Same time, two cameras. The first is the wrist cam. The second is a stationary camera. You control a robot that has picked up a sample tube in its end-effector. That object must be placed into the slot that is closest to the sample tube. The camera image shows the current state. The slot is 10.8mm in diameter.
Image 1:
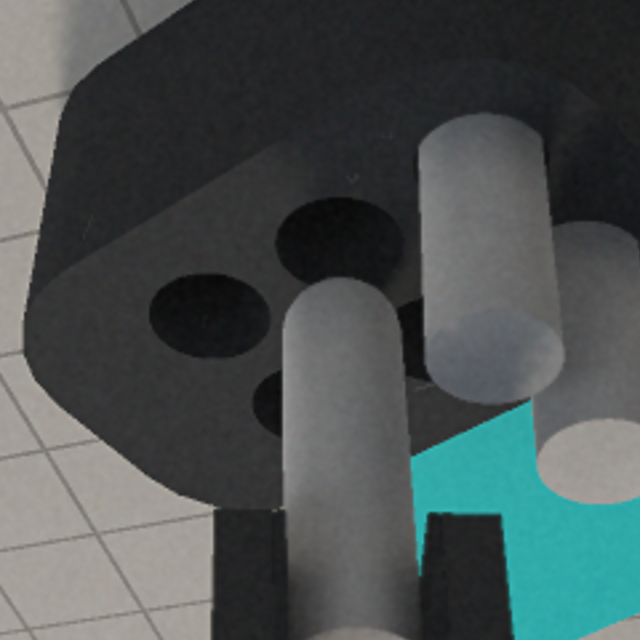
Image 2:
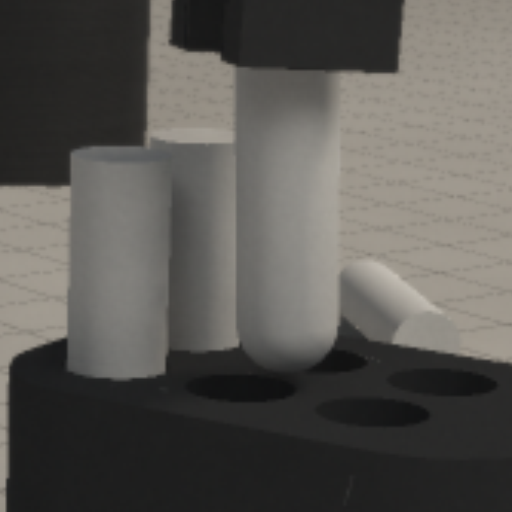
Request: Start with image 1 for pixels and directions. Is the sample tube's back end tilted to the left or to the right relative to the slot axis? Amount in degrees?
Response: 2.1° right
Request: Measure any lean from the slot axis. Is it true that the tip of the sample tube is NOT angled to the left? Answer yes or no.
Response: no
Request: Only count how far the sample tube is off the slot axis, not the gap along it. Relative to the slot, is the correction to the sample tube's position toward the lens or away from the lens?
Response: Toward the lens
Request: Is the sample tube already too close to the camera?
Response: No
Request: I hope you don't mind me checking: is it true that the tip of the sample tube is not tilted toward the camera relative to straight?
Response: Yes
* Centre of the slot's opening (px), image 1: (339, 244)
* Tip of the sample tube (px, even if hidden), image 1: (339, 296)
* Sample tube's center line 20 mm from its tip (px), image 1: (347, 472)
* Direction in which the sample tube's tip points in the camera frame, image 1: [0.06, -0.67, 0.74]
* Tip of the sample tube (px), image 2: (287, 371)
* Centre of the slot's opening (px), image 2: (240, 388)
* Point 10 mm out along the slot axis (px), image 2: (244, 287)
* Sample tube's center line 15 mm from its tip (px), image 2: (287, 219)
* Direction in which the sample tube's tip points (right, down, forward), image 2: [0.02, 0.97, 0.23]
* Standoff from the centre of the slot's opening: 1.4 mm
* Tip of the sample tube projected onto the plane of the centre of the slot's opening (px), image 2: (286, 384)
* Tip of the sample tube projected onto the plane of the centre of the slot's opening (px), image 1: (340, 285)
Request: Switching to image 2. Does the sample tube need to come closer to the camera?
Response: Yes.
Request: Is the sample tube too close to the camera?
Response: No.
